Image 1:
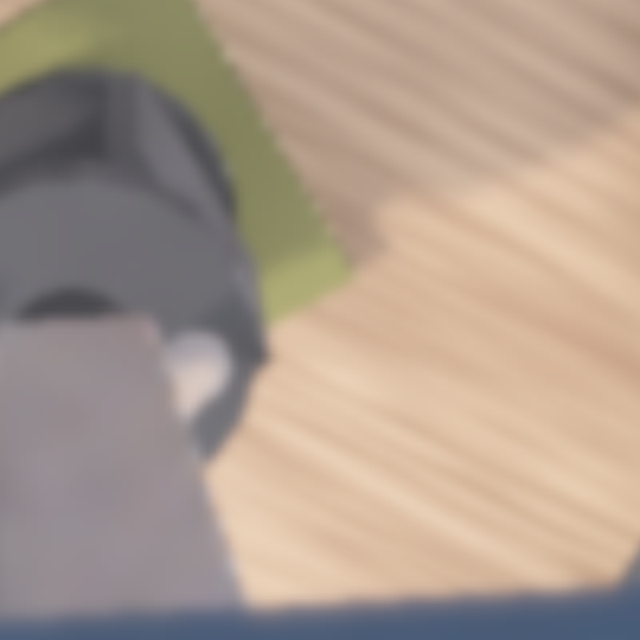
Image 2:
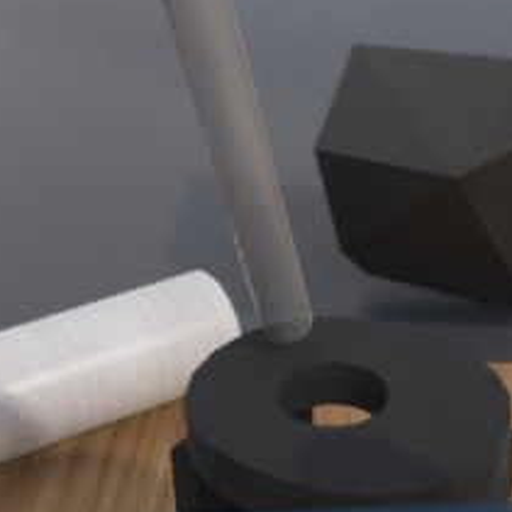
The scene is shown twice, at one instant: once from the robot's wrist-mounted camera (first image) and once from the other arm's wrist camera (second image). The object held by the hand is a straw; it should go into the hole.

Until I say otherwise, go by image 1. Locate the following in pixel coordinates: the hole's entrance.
(73, 354)
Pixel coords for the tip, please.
(196, 364)
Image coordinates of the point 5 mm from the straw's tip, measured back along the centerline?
(186, 372)
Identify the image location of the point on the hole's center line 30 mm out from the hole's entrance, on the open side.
(62, 526)
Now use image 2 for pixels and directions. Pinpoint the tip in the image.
(287, 323)
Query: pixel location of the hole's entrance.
(332, 392)
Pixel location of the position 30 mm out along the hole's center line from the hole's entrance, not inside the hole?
(332, 83)
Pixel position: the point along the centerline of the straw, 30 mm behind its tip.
(216, 70)
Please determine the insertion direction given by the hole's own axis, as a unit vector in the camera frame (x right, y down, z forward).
[0.02, 0.81, 0.59]
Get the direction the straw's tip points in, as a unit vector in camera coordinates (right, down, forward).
[0.19, 0.61, 0.77]
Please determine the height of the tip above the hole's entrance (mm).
2.7 mm
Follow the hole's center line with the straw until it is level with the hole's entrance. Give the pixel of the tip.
(288, 346)
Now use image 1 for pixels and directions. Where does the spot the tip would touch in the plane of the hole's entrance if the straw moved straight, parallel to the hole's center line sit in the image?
(195, 352)
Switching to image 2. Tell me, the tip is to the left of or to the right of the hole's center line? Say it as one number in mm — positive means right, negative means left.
-4.3
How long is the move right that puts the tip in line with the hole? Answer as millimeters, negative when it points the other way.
4.3
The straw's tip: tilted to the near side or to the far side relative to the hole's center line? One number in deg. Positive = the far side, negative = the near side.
16
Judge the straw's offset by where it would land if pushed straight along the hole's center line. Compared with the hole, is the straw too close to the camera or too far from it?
Too far
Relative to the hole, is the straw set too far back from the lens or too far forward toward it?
Too far back from the lens, 8.4 mm.
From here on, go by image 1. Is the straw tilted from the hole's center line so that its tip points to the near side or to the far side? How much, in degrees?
far side, 16°
